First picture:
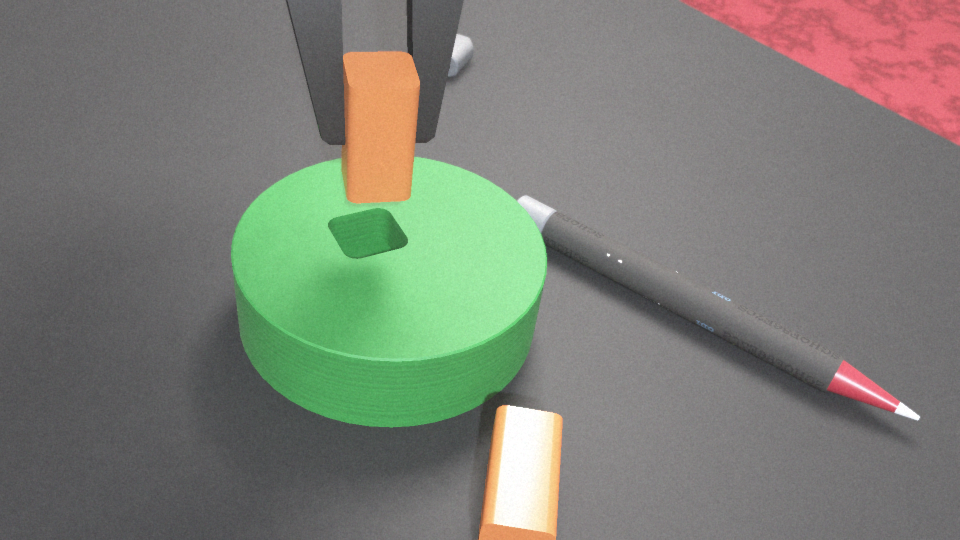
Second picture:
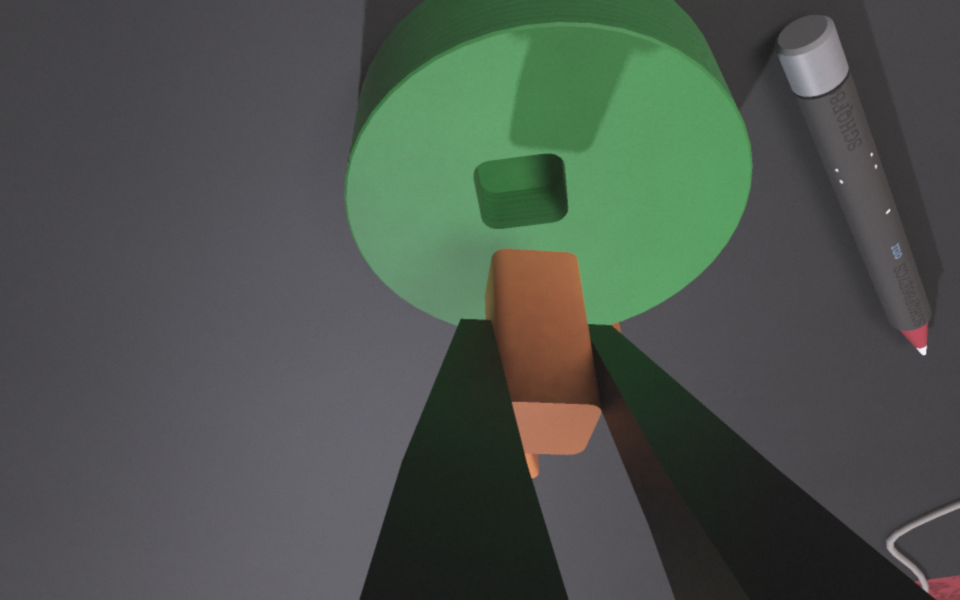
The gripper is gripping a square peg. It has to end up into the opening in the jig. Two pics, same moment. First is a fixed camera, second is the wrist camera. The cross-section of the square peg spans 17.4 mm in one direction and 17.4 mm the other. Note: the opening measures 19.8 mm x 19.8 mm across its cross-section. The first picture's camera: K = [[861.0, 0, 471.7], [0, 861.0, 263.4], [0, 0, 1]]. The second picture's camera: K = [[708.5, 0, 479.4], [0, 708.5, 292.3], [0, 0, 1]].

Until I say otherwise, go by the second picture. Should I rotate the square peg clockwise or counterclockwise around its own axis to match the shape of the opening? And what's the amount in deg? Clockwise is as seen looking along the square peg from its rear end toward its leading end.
counterclockwise, 15°
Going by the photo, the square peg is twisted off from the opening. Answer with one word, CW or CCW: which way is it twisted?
CW
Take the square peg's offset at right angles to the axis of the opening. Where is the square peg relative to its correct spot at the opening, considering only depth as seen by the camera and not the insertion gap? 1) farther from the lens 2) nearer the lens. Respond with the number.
1
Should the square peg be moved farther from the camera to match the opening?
No
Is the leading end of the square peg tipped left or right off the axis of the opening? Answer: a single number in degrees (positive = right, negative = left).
0
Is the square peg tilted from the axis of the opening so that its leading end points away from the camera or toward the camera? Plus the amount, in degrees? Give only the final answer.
toward, 2°
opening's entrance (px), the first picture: (367, 232)
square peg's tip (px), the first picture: (375, 182)
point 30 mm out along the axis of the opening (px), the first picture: (370, 146)
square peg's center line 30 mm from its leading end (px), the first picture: (380, 86)
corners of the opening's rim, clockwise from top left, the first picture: (323, 219), (385, 205), (412, 245), (348, 261)
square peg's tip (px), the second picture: (529, 279)
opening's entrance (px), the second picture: (521, 193)
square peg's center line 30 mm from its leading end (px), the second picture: (541, 406)
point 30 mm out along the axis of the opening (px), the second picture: (530, 294)
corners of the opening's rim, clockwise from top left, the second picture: (470, 163), (564, 150), (569, 220), (483, 231)
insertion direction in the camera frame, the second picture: [-0.02, -0.74, 0.67]
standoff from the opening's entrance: 21.7 mm
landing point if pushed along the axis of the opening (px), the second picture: (523, 209)
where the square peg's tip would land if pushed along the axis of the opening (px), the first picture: (373, 242)
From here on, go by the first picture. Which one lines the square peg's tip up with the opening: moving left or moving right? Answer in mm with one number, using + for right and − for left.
-1.8
